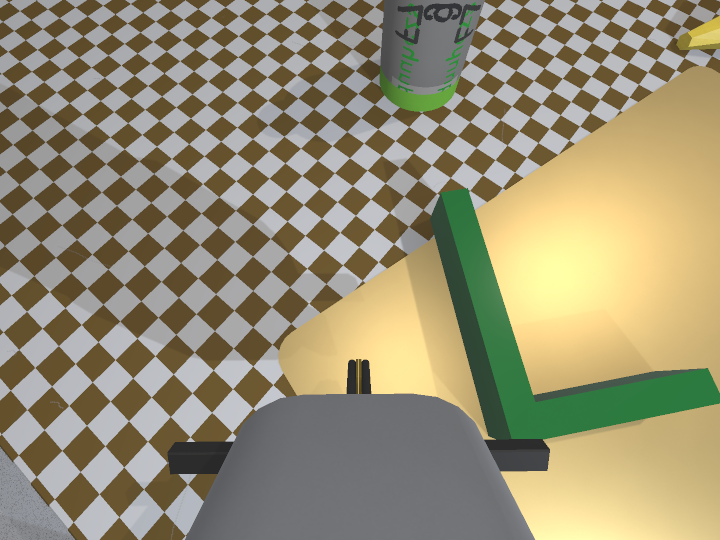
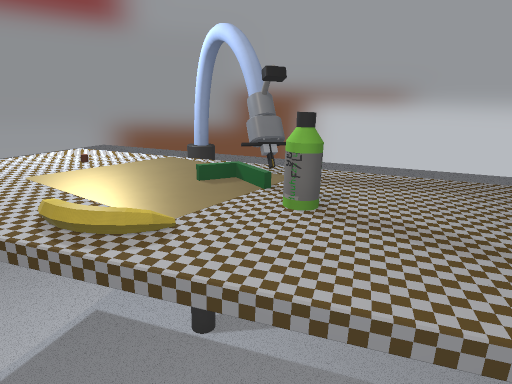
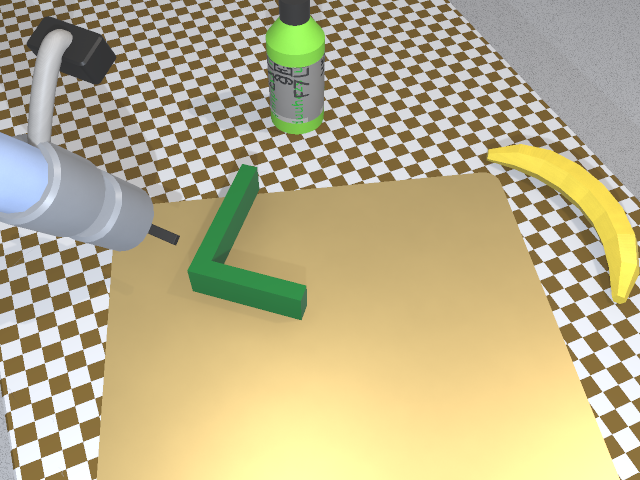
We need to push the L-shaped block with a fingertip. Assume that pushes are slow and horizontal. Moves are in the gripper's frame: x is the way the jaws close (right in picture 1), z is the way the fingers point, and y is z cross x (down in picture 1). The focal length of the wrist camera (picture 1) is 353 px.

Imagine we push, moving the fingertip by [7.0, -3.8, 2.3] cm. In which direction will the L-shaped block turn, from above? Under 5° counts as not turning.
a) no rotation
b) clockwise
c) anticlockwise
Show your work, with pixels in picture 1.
The push goes from [358, 373] to [492, 284].
In picture 1, it goes mostly right.
The center of mass is at [526, 343]. Projected to the push's height, it's at [530, 342].
The push's line passes above the center of mass.
Pushing right, above the center of mass, turns it clockwise.
Answer: b
